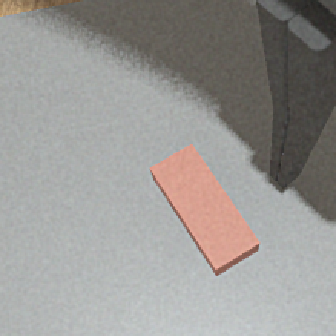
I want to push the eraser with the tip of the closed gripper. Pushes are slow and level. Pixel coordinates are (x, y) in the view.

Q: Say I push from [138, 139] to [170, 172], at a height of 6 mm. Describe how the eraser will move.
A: It slides along with almost no turn.
